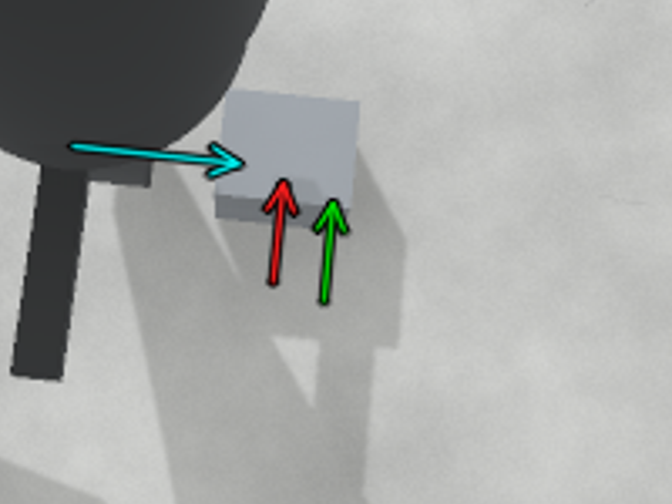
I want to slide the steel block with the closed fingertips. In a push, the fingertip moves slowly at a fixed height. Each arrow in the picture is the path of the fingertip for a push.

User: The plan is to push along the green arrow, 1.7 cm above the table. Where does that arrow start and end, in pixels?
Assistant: From (324, 301) to (333, 203)

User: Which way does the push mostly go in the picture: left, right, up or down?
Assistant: up

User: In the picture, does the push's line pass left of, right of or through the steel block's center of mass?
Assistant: Right of it

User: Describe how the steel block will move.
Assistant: It slides, and turns counterclockwise by about 25° (seen from above).
